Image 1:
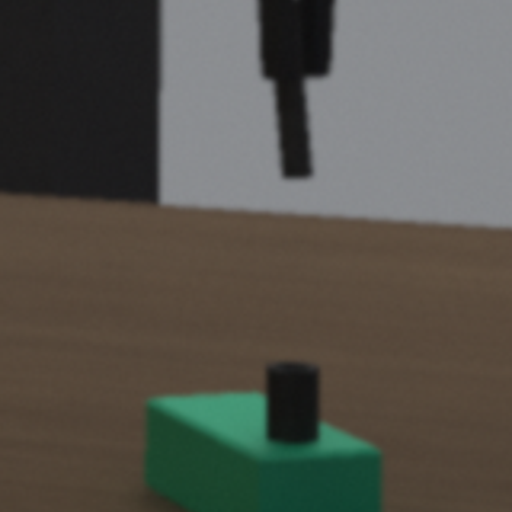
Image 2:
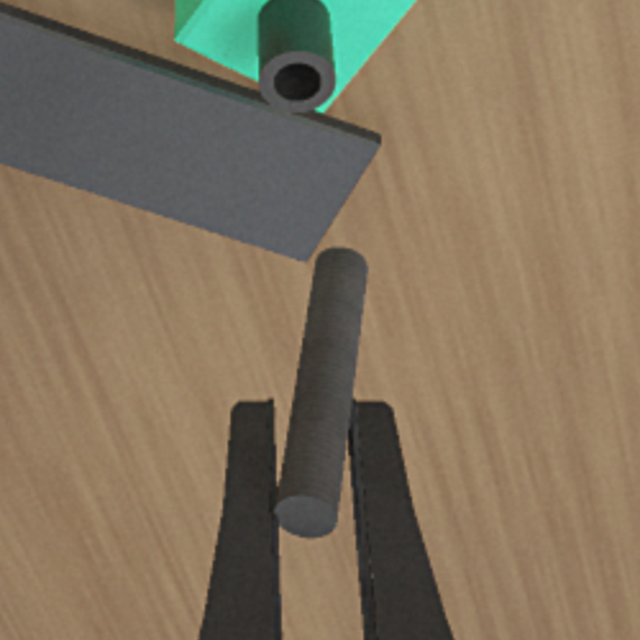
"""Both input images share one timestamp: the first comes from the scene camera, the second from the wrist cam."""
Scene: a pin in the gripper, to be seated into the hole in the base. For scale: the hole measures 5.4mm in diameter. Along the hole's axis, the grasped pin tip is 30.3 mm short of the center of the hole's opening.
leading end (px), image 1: (297, 175)
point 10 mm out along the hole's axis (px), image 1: (293, 304)
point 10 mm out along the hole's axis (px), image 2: (301, 140)

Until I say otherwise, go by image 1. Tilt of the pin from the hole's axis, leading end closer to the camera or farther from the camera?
farther

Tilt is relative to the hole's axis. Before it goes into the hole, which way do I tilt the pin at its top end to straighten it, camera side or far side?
Far side
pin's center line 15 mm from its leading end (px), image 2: (324, 386)
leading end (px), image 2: (341, 266)
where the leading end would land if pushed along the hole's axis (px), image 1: (295, 363)

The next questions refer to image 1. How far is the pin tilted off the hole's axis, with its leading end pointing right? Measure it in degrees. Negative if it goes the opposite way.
5

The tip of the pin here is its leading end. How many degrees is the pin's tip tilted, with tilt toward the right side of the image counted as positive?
5°

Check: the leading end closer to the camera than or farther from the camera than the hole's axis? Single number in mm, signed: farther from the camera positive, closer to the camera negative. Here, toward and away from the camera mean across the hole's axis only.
3

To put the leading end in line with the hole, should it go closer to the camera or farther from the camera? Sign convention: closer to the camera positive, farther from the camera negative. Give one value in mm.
3
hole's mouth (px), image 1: (292, 366)
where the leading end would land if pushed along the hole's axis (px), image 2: (324, 72)
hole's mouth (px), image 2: (297, 82)
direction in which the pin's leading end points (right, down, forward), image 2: [0.16, -0.51, 0.84]
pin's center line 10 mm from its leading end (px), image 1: (292, 115)
